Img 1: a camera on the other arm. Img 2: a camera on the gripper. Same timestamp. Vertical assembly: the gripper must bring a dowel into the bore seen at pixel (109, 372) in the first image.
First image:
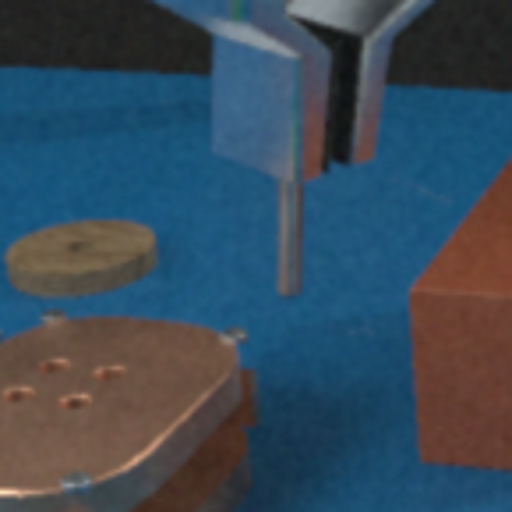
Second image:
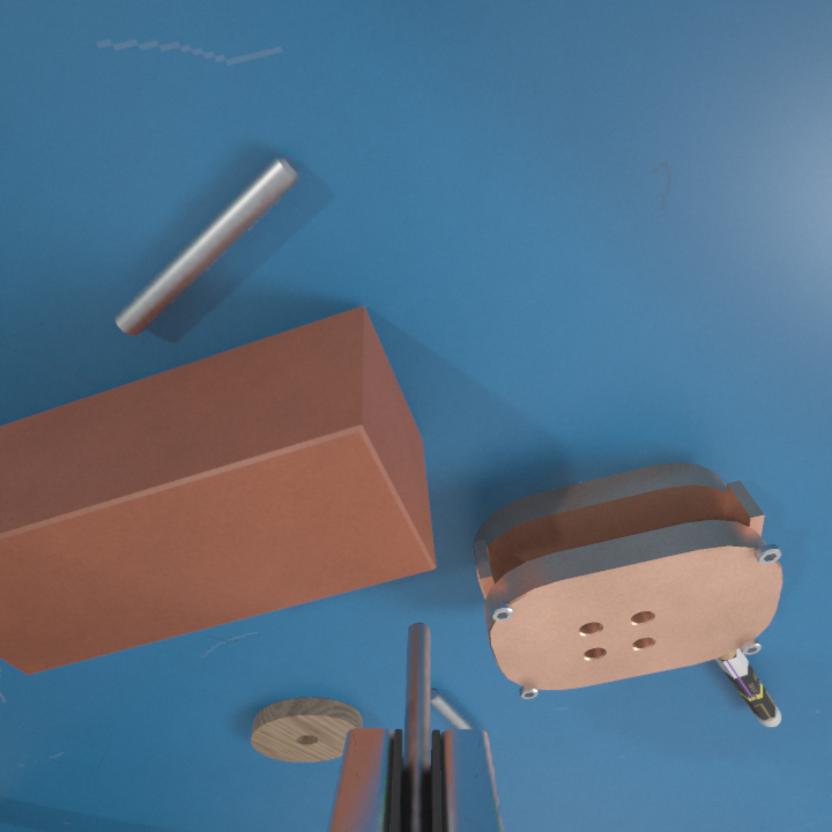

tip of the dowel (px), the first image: [289, 293]
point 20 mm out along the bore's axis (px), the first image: [95, 271]
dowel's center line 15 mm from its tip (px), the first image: [290, 221]
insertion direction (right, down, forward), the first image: [0.06, 0.94, 0.35]
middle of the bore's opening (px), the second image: [590, 629]
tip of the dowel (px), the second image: [418, 627]
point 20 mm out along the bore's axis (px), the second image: [619, 715]
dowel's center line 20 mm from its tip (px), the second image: [417, 718]
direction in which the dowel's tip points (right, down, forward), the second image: [0.00, -0.58, 0.81]
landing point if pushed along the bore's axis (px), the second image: [418, 618]
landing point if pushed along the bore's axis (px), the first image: [290, 303]
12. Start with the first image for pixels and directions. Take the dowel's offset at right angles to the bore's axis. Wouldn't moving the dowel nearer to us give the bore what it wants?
Yes
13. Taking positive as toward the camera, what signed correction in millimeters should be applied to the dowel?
+23 mm
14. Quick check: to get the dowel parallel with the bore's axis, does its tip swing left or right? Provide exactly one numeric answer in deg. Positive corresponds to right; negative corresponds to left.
5
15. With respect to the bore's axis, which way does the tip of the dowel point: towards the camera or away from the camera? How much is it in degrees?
1 deg towards
